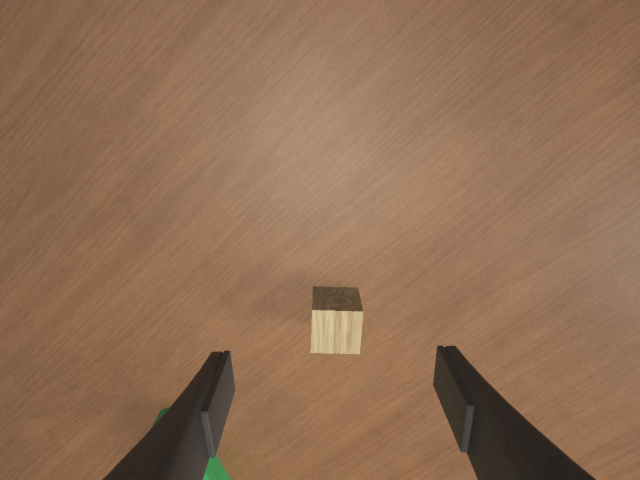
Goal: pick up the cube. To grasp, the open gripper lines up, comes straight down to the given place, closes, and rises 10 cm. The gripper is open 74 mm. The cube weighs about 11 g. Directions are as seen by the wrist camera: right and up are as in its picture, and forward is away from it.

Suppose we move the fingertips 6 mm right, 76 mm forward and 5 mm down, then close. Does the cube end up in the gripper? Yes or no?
Yes

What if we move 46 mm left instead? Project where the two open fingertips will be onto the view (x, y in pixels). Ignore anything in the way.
(107, 370) and (308, 365)

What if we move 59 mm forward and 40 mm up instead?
(260, 253) and (398, 250)

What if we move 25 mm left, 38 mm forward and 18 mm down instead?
(199, 378) and (355, 374)

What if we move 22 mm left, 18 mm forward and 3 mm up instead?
(189, 347) and (366, 343)
